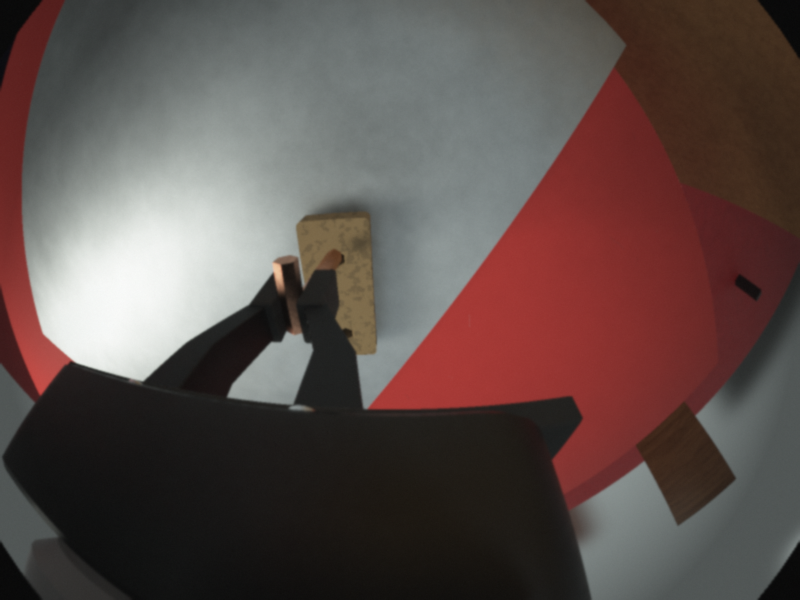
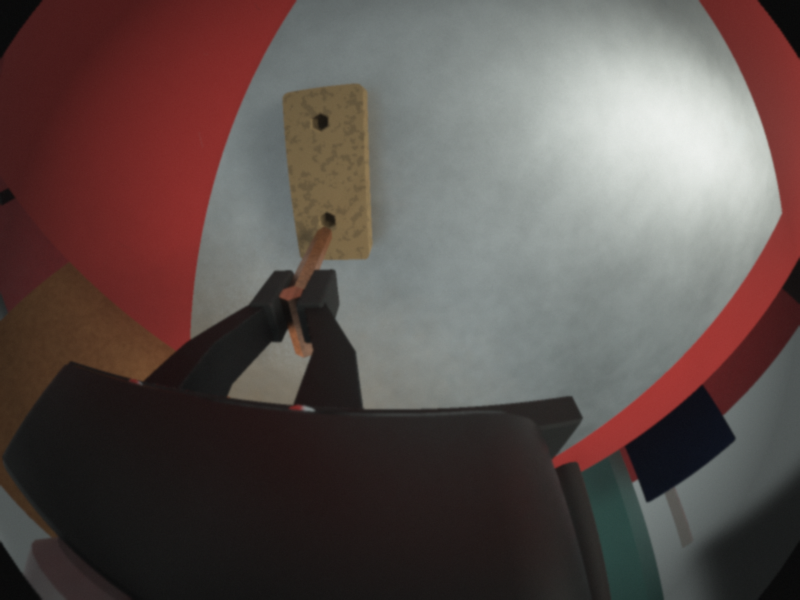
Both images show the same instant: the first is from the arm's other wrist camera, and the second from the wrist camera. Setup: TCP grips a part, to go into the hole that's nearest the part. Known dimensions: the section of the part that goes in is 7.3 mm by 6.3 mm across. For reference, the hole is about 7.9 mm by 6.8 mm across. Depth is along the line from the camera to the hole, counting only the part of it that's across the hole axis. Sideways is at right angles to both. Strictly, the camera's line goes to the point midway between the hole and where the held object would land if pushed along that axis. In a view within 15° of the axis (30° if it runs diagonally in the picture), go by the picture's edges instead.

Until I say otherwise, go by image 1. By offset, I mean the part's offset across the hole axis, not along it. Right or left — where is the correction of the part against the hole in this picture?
Right
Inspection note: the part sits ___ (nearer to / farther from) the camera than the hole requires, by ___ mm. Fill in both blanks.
Nearer to, 3.8 mm
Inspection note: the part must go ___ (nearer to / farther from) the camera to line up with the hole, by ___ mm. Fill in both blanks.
Farther from, 3.8 mm
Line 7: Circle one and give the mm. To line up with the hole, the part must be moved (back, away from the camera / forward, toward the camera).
Back, away from the camera, 3.8 mm
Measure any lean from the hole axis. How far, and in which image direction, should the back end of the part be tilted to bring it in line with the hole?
5.2° to the right
